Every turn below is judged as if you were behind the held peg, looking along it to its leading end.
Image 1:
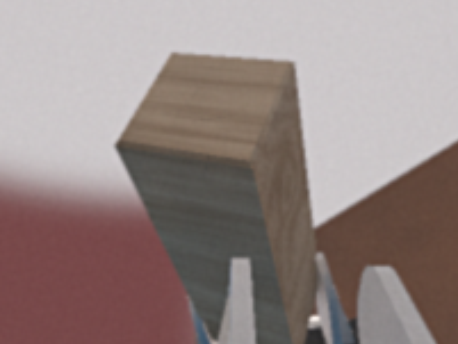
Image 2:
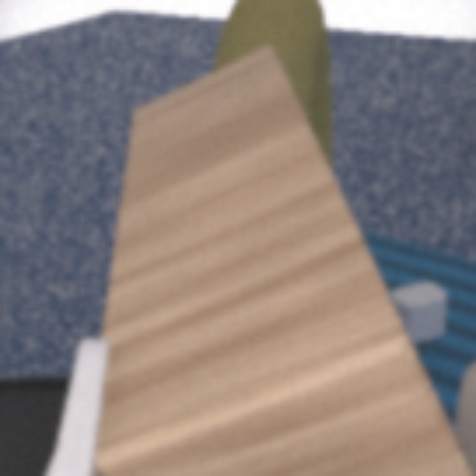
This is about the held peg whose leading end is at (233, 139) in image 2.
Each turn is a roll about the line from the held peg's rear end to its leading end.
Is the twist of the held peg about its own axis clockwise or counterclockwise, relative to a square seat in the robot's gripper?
Counterclockwise
